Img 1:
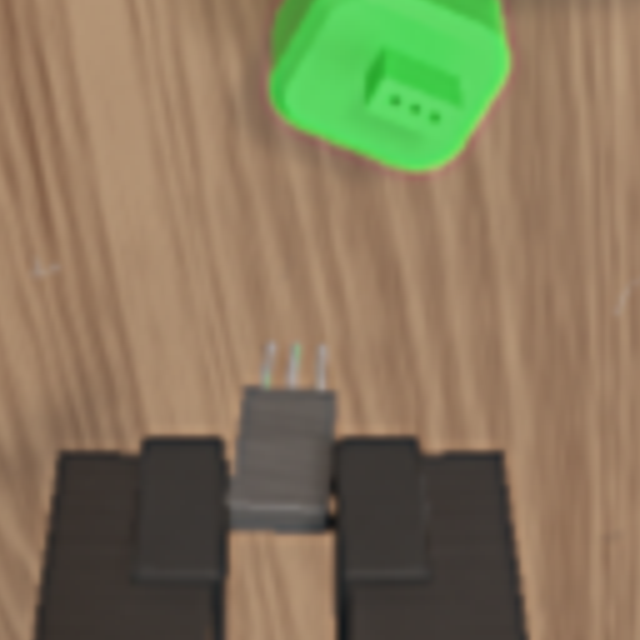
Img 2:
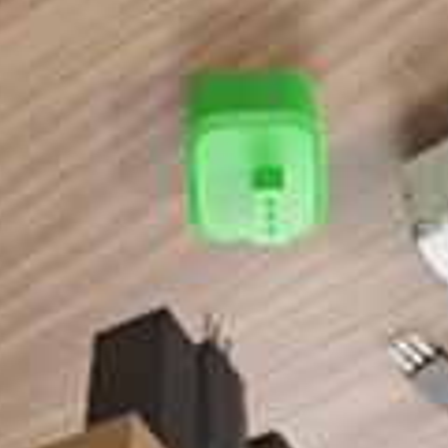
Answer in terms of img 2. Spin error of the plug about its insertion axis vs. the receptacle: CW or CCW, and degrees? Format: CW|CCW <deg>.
CCW 26
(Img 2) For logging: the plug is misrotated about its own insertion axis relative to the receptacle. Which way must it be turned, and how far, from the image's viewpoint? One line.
clockwise 26 degrees
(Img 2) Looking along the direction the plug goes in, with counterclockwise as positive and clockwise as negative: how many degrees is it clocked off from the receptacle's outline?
26°
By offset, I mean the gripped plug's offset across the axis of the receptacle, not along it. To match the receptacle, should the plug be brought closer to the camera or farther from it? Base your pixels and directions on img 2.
Farther
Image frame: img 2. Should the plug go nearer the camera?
No
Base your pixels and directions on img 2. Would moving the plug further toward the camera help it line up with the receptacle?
No
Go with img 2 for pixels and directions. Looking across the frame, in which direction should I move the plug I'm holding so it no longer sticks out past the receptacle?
To the right.
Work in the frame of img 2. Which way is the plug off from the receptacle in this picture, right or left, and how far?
Left, 7.9 mm
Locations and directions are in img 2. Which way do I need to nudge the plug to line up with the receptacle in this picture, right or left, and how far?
Right, 7.9 mm
